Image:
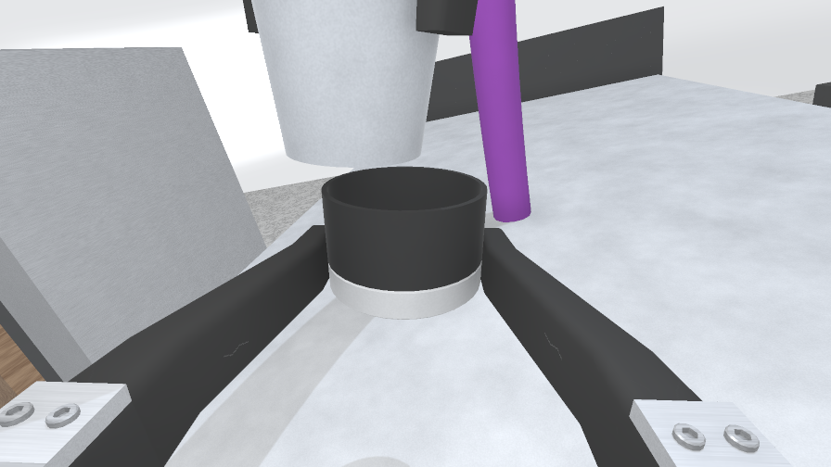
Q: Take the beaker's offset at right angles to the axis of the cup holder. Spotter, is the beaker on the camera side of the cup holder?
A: No
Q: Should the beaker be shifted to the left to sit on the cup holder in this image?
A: No
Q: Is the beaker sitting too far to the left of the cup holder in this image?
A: Yes
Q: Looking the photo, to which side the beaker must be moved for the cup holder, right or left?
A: Right
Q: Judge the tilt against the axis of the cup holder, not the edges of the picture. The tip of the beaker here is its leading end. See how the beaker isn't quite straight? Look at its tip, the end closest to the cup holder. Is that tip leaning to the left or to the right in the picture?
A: Left
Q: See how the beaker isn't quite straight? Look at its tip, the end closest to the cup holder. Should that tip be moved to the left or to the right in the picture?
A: Right
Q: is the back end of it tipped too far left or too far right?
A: right
